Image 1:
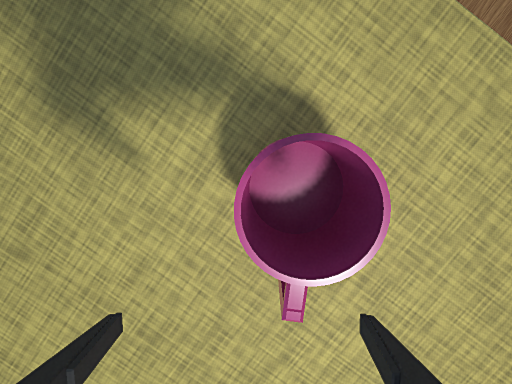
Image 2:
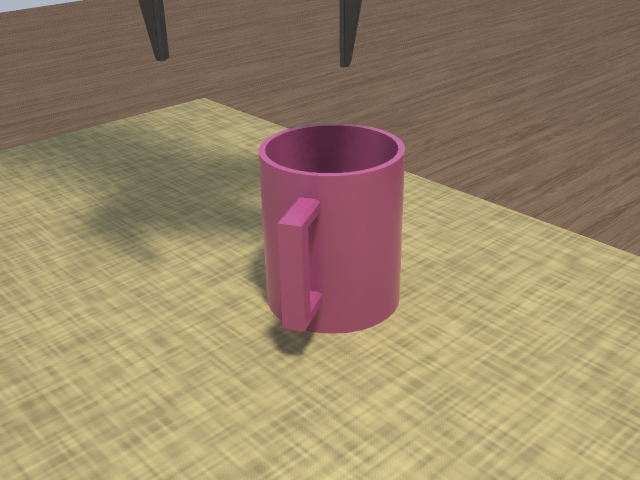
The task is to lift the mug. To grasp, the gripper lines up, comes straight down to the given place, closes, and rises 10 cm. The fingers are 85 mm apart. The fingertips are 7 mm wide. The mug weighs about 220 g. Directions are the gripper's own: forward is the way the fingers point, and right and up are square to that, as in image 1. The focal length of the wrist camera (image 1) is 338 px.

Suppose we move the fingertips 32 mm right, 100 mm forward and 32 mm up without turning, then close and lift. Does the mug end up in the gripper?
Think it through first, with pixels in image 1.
Open fingertips: (234, 194) and (368, 193)
Their height above the table: 44 mm
Way in: clear.
The fingers overlap it by 48 mm from their tips.
Width at the pads: 77 mm
Once gripped, the pads press on it head-on.
Weight: about 220 g
Center of mass: (299, 205), 8 mm horizontally from the middle of where it's gripped
The pads can hold that.
Answer: Yes.

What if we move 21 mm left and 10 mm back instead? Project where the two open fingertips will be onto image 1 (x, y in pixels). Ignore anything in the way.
(47, 337) and (301, 338)
